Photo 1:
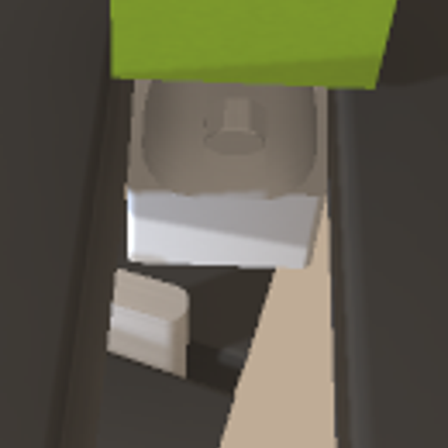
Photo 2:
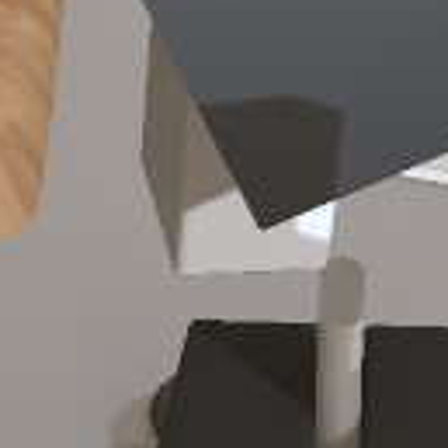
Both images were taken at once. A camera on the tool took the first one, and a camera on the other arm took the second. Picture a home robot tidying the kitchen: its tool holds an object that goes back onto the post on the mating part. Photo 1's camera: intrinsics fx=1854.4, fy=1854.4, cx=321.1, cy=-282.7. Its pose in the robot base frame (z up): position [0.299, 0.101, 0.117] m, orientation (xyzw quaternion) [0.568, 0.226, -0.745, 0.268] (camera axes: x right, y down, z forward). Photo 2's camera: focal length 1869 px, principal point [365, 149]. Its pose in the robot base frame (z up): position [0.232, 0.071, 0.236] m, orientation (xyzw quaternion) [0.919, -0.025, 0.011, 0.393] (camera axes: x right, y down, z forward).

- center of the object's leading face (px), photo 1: [221, 206]
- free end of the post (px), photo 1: [142, 294]
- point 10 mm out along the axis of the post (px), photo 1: [142, 229]
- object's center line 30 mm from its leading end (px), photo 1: [242, 20]
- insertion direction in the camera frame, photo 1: [-0.07, 0.68, 0.73]
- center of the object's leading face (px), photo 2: [230, 212]
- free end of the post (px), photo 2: [341, 291]
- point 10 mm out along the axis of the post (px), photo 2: [344, 154]
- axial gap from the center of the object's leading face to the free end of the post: 2.9 mm
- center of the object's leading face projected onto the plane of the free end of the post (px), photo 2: [231, 250]
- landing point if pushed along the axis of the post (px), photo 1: [220, 224]
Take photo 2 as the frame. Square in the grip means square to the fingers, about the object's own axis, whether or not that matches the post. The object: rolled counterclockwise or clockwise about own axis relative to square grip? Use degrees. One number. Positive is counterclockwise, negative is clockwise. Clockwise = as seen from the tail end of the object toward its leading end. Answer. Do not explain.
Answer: 0
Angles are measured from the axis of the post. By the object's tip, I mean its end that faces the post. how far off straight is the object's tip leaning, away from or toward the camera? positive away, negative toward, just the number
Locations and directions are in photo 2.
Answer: -2°
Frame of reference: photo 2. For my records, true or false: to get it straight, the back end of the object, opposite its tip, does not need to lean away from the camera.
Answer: True
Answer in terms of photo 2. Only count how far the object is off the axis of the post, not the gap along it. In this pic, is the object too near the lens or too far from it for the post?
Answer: Too far
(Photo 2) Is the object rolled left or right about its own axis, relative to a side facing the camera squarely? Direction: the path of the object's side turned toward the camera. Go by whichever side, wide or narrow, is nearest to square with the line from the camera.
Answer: right
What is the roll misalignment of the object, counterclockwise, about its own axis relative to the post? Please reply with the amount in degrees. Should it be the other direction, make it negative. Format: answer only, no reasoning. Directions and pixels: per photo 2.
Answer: +16
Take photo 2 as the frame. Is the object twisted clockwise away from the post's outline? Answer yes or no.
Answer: No
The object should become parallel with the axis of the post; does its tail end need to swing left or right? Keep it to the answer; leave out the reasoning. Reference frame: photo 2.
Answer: left
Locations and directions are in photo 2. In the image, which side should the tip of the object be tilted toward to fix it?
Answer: Right
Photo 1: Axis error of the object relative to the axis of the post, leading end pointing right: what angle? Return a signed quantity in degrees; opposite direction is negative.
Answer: -1
